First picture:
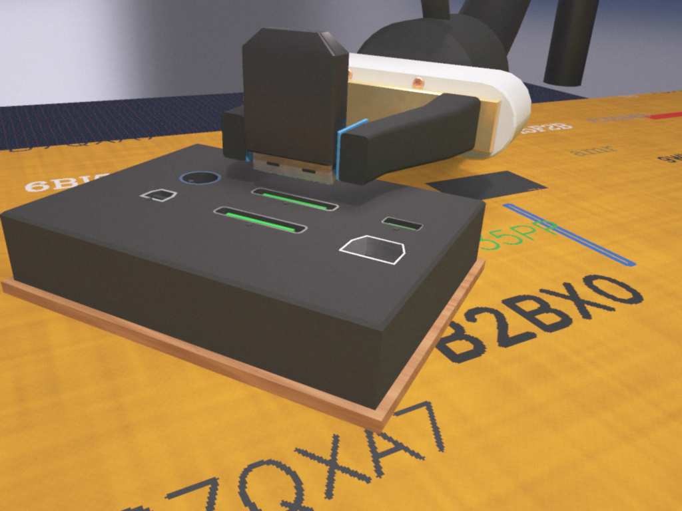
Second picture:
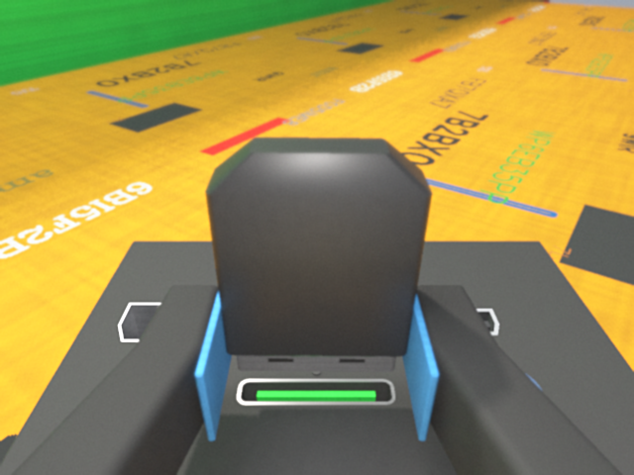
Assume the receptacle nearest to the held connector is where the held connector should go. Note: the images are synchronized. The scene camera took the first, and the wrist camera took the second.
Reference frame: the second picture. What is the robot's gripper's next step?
It's lined up and straight, so push it straight in.
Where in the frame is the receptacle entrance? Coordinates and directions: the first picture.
x=293, y=199
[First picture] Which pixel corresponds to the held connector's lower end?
x=294, y=175
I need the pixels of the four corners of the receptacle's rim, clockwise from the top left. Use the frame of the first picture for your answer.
x=251, y=192, x=259, y=188, x=338, y=205, x=331, y=210
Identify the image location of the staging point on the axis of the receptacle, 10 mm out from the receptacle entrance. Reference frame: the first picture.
x=294, y=172
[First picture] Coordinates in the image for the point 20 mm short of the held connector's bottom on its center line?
x=294, y=118
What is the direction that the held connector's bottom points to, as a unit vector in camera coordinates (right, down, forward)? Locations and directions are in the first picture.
[-0.04, 0.90, 0.43]
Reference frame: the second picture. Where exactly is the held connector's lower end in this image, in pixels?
x=316, y=363
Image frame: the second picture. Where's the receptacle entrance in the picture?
x=316, y=391
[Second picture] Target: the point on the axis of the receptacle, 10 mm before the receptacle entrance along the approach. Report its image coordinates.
x=316, y=359
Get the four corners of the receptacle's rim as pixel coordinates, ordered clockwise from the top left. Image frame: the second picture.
x=242, y=381, x=389, y=381, x=393, y=402, x=239, y=402
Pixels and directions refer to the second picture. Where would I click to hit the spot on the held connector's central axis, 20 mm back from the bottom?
x=317, y=288
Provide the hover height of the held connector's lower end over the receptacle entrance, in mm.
9
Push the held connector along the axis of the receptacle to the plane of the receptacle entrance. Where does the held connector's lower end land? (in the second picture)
x=316, y=391
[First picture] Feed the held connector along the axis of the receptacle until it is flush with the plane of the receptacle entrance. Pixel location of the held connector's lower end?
x=293, y=199
